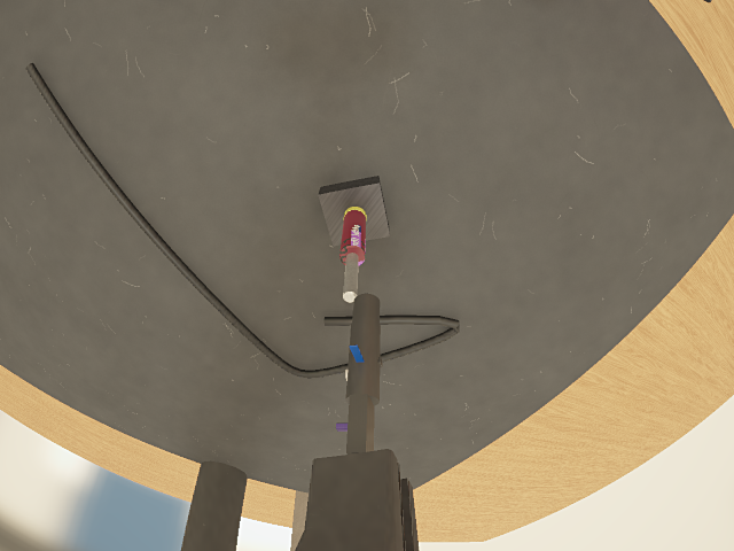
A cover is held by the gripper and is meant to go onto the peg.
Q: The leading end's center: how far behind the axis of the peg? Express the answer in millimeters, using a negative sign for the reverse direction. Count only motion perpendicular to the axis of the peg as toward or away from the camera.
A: -1.9

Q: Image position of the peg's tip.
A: (349, 298)

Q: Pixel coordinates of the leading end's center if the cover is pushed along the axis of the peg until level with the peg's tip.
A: (366, 295)

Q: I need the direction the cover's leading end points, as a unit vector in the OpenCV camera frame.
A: [0.02, -0.73, 0.68]

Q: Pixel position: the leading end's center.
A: (366, 301)

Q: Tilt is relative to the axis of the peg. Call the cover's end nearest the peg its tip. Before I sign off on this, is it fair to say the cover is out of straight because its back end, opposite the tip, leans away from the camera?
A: Yes

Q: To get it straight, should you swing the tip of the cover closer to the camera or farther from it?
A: farther

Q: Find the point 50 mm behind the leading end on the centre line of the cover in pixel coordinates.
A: (361, 426)

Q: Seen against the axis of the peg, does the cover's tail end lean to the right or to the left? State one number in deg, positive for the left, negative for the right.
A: 1

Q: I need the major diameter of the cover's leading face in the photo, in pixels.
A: 26 px

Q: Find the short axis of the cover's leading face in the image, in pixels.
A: 16 px
